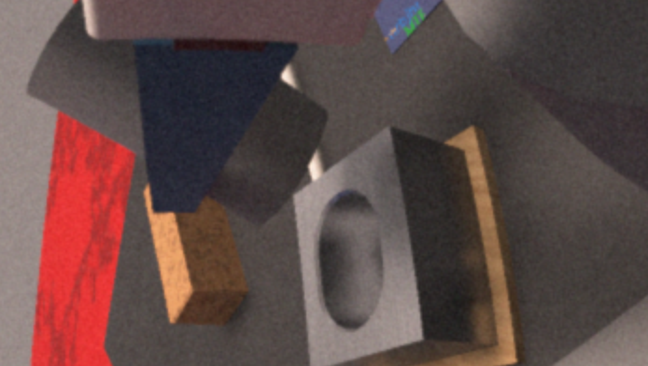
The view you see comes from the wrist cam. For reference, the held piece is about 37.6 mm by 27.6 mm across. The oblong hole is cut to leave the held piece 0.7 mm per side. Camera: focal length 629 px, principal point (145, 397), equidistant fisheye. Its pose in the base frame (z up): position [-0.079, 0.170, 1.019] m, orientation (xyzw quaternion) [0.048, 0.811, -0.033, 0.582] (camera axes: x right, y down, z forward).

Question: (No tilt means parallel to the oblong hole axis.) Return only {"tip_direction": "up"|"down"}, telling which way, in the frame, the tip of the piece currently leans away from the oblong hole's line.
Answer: {"tip_direction": "down"}
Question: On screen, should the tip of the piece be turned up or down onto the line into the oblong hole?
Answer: up
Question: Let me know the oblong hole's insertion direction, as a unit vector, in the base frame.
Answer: [0.00, 0.00, -1.00]
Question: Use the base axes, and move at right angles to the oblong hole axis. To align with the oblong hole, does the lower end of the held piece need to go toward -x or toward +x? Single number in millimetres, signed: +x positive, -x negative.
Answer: +13
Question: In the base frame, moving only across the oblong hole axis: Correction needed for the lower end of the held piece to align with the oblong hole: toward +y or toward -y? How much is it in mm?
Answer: +y, 19 mm
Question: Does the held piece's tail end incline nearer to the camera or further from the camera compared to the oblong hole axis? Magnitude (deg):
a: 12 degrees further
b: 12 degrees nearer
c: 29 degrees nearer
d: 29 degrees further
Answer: a
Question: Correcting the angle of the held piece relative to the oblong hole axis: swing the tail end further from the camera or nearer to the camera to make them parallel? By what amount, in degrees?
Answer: Nearer, 12 degrees
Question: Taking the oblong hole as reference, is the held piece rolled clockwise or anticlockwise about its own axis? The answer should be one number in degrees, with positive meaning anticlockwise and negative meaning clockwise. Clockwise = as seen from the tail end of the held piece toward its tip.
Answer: -3
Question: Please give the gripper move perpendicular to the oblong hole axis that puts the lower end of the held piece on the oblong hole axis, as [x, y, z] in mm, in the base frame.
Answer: [12.8, 19.0, 0.0]
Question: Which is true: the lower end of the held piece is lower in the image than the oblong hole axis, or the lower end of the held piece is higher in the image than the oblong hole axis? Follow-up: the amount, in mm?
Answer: Higher, 23 mm
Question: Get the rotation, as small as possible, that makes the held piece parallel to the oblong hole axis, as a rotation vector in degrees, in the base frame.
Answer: [-27, 1, 0]
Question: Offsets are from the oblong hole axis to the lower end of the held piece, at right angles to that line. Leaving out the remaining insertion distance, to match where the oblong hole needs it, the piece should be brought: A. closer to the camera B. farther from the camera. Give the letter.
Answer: B
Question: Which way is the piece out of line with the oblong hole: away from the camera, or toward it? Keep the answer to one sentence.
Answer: It is out of line toward the camera.
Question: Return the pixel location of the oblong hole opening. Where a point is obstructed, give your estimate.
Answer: (346, 260)
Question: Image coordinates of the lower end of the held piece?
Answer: (289, 165)
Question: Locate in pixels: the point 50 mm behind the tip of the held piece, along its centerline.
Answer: (118, 60)
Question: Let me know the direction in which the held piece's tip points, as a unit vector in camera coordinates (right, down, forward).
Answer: [0.86, 0.45, 0.24]
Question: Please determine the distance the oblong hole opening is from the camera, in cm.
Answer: 17.9 cm
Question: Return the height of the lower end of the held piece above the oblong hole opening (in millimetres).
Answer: 24 mm
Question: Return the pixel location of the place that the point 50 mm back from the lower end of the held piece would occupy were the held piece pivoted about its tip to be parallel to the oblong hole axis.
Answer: (96, 137)
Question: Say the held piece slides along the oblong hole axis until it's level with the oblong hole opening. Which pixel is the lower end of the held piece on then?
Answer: (364, 181)
